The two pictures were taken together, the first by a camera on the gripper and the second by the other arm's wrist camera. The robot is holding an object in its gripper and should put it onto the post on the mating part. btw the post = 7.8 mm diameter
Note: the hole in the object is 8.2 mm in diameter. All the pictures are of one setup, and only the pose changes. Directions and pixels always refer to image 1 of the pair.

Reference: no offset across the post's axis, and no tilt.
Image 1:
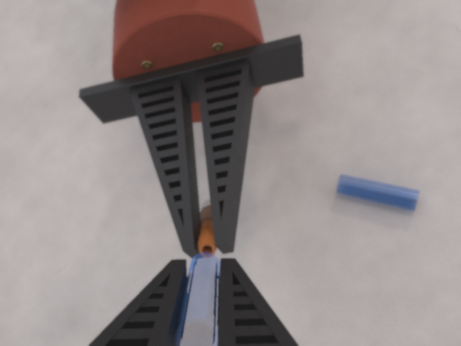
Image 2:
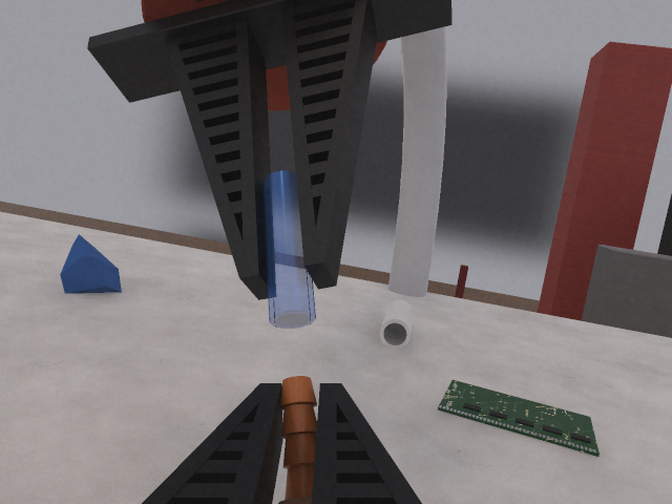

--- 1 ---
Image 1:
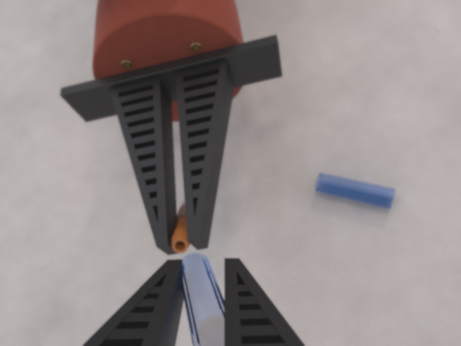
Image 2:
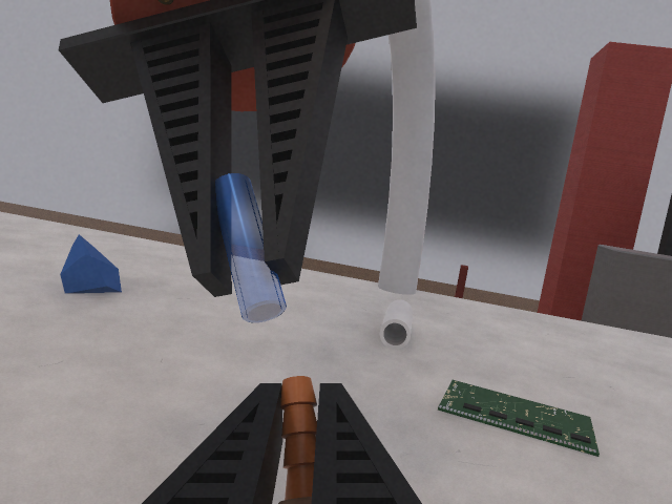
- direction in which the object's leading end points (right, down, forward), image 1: [-0.21, -0.18, 0.96]
